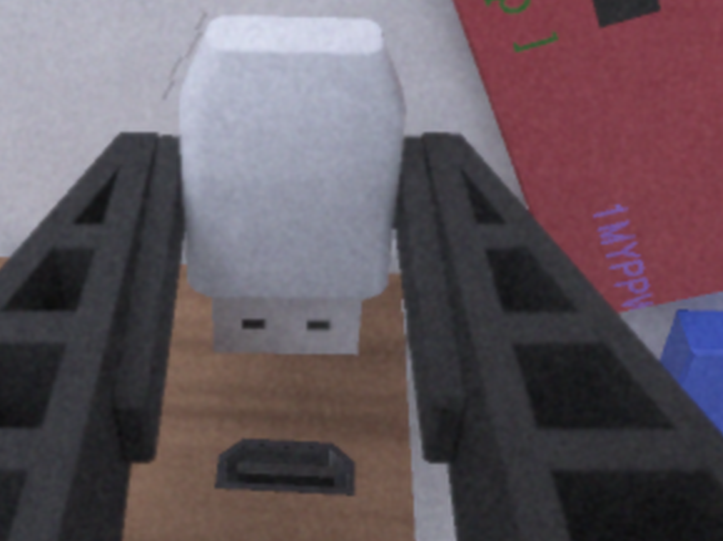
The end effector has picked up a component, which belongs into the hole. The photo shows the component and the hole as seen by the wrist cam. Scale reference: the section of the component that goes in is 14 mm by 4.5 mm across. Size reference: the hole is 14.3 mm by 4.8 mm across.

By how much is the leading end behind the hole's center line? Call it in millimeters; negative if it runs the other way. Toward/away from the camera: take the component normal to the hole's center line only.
-0.9
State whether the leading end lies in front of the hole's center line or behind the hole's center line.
in front
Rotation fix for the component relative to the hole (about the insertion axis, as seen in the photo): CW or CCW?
CW
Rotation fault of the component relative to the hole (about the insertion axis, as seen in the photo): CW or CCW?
CCW
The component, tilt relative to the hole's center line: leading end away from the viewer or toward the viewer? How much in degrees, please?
toward, 4°
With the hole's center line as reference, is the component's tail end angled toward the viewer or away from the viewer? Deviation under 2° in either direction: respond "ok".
away
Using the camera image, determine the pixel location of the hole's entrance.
(286, 465)
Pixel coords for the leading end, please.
(285, 337)
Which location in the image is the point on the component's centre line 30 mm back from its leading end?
(293, 85)
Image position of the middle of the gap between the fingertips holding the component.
(290, 164)
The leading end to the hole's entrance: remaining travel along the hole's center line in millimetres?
24.4 mm
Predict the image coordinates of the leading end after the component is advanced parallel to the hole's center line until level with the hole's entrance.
(285, 473)
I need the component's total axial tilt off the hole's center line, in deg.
4°
